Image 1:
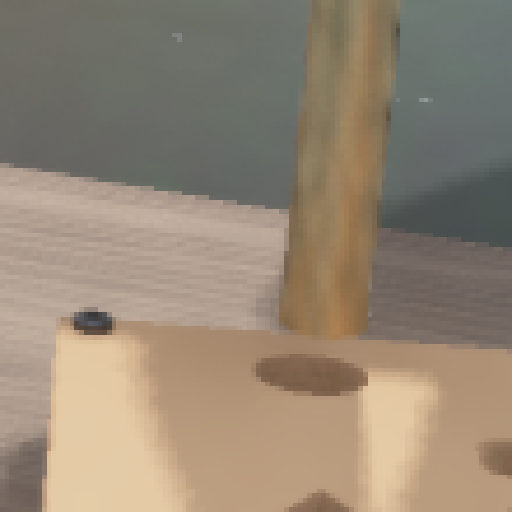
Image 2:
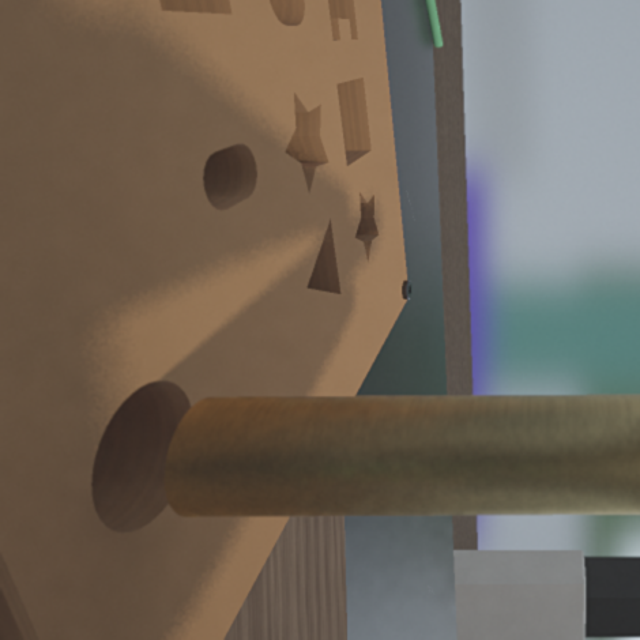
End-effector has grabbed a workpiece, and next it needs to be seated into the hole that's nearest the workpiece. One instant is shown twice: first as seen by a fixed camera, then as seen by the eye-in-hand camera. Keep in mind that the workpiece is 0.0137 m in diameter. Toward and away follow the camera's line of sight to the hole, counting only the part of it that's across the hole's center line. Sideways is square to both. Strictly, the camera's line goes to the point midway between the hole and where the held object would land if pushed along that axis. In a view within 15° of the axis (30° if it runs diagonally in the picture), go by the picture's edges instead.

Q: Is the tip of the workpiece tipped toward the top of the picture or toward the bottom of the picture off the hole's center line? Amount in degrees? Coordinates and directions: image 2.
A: 0°
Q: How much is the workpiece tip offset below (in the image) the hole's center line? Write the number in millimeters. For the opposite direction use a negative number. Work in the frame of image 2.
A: 0
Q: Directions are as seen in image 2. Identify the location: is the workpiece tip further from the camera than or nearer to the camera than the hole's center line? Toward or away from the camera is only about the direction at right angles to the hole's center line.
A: Nearer
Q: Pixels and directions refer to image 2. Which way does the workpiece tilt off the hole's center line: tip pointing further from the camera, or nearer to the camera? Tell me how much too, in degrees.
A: 0°
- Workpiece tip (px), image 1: [322, 323]
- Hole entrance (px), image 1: [311, 374]
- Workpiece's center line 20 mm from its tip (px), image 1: [335, 198]
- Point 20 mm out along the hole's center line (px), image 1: [323, 250]
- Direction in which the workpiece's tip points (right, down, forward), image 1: [-0.11, 0.94, 0.33]
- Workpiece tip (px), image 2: [202, 454]
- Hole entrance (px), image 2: [149, 452]
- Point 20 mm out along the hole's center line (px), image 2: [308, 452]
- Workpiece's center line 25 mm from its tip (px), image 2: [406, 453]
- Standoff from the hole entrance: 8 mm
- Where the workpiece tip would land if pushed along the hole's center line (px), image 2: [138, 454]
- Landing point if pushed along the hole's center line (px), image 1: [317, 371]
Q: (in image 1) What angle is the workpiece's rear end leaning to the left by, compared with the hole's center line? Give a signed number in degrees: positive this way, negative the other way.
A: 0
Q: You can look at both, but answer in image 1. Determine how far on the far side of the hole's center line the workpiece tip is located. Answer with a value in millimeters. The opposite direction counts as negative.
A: 2
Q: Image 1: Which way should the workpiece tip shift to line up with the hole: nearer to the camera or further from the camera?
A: Nearer
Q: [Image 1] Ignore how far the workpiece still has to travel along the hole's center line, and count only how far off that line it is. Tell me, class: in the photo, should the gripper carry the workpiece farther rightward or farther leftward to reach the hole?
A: It should carry it farther leftward.
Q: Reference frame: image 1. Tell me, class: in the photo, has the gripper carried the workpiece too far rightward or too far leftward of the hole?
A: It has carried it too far rightward.
